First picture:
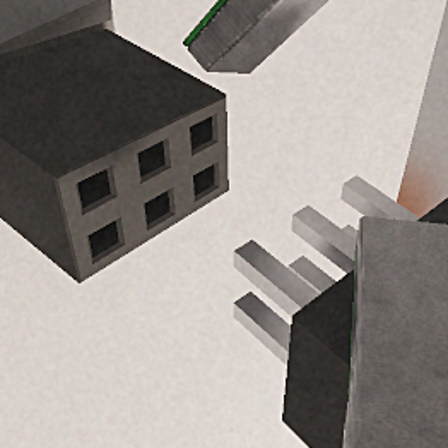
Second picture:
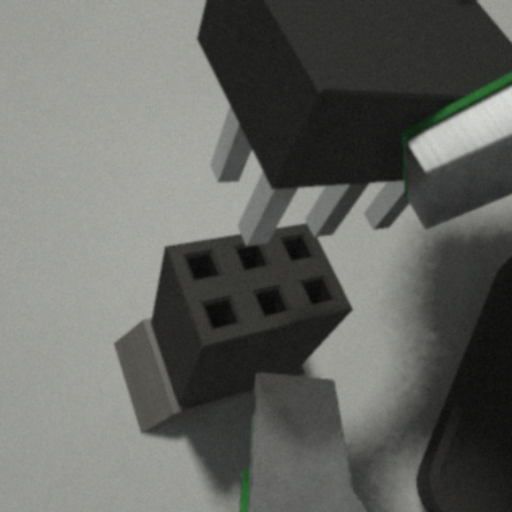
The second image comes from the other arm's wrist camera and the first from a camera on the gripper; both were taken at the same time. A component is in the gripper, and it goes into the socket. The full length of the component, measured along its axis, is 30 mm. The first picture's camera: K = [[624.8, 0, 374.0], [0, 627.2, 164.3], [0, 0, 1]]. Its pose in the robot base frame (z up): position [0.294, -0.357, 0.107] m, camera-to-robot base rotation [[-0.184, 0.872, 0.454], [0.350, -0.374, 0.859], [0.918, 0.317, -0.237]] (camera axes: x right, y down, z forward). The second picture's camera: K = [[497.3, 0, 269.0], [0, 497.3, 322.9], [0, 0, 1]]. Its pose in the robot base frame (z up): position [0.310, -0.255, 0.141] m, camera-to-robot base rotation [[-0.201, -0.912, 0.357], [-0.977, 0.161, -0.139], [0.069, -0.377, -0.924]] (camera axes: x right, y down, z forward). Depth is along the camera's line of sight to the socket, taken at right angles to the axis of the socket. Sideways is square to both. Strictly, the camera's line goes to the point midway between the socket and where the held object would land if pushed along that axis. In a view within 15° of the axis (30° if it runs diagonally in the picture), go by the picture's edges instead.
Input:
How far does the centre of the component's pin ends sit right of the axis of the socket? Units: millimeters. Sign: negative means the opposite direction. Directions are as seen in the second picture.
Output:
0

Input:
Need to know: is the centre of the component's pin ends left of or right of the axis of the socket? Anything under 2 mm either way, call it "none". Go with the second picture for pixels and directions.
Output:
none
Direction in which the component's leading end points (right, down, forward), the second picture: [-0.34, 0.48, 0.81]
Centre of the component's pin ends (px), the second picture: [303, 198]
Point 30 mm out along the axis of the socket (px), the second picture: [309, 187]

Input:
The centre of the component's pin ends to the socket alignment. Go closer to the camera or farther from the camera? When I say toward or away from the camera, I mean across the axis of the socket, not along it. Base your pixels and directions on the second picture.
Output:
Farther
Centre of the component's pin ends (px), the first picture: [297, 243]
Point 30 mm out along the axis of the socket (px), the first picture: [273, 263]
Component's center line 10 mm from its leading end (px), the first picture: [339, 276]
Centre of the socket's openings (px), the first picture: [157, 185]

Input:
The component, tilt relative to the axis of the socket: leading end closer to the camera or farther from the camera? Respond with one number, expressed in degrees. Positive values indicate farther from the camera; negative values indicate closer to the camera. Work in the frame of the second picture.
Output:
-4

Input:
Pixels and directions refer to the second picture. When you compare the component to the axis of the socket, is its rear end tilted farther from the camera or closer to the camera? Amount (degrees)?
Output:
Farther, 4°
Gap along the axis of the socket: 32 mm
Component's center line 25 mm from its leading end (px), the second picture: [385, 58]

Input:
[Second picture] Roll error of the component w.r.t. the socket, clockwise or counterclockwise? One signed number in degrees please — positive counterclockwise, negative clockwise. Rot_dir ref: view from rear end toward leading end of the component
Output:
0
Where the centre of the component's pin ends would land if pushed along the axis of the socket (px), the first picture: [171, 162]

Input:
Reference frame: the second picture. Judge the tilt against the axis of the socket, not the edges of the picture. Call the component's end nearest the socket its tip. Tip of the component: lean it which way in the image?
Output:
Right

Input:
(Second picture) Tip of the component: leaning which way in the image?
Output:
Left
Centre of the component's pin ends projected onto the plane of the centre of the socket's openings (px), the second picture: [253, 294]
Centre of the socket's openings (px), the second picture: [262, 277]

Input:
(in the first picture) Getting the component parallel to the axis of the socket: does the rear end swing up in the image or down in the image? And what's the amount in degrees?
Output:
Up, 5°

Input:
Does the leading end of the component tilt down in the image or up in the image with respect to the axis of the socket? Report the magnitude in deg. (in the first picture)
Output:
Up, 5°
